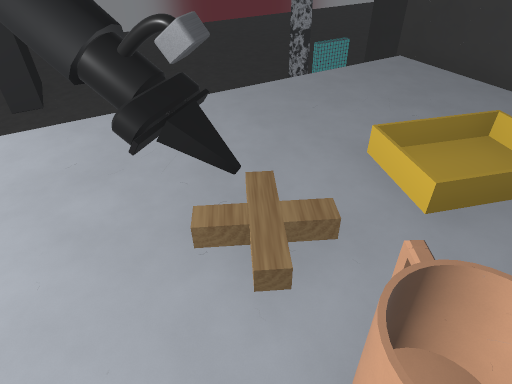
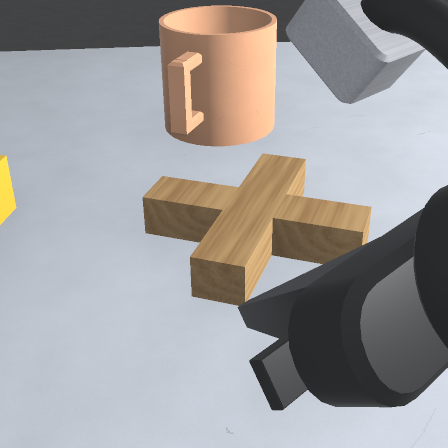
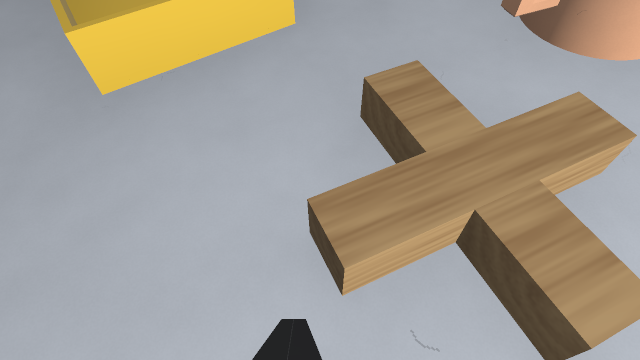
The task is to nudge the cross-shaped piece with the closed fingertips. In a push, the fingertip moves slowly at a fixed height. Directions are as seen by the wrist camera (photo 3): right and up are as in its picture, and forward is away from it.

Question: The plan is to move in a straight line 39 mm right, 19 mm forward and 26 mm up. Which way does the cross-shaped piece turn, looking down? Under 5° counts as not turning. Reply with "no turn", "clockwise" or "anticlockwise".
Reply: no turn

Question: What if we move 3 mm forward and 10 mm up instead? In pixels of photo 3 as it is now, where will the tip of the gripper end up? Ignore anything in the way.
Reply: [295, 292]
